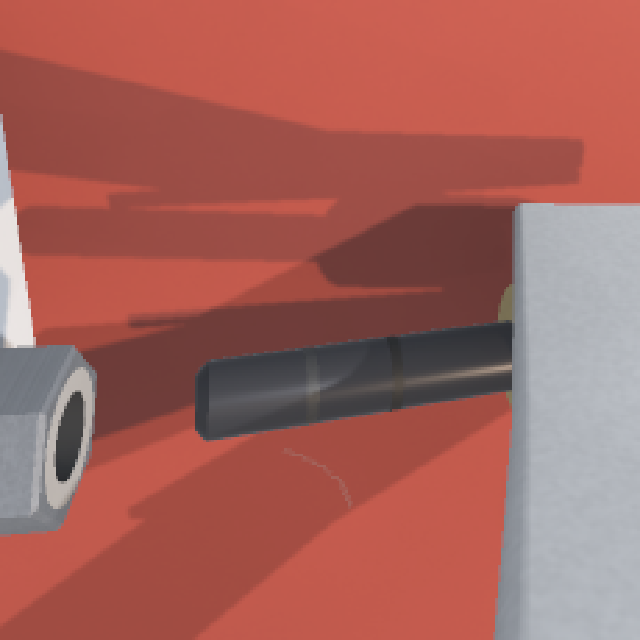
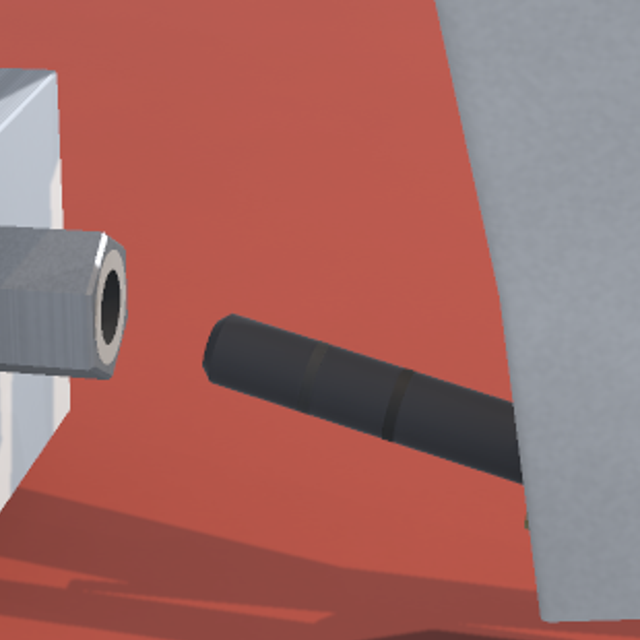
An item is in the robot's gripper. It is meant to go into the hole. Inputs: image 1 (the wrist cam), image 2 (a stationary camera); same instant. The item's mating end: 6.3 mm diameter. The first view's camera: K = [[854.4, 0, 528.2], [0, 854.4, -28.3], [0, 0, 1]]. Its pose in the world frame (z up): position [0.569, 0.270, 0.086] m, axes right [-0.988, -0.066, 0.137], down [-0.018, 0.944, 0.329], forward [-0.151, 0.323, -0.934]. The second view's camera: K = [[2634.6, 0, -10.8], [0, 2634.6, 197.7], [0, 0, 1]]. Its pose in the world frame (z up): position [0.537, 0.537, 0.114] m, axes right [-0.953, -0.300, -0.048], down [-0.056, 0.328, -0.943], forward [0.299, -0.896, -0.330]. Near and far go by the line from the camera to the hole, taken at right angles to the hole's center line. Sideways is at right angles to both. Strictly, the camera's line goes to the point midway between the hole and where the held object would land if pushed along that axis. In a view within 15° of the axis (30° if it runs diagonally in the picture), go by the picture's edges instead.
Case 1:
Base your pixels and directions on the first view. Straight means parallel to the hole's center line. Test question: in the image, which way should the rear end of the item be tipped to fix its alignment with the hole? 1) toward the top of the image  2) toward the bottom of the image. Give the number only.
2
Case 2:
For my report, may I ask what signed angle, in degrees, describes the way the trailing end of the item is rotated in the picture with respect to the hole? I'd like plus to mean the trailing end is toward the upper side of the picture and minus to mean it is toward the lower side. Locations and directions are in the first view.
+5°
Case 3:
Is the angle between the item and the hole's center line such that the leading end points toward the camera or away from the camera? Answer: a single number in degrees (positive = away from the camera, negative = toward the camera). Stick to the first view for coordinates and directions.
-12
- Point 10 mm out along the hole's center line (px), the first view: [199, 428]
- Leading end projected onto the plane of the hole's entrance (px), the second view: [111, 337]
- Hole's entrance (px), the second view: [110, 307]
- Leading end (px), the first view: [195, 402]
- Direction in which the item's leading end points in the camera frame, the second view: [-0.91, -0.29, 0.30]
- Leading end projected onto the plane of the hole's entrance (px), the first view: [82, 408]
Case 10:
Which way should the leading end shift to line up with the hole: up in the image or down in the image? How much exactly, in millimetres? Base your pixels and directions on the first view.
Down, 2.0 mm
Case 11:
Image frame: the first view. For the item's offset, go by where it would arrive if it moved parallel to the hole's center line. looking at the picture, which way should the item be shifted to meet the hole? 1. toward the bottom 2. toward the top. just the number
1
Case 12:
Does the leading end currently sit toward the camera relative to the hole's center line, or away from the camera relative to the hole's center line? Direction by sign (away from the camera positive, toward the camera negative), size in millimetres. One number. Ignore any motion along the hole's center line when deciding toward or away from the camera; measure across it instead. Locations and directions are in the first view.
2.0
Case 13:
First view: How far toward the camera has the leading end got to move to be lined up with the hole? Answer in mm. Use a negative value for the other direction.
2.0
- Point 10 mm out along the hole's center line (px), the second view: [222, 315]
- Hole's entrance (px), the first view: [70, 435]
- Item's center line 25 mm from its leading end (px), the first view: [472, 360]
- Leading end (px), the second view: [211, 344]
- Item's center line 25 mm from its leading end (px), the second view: [490, 434]
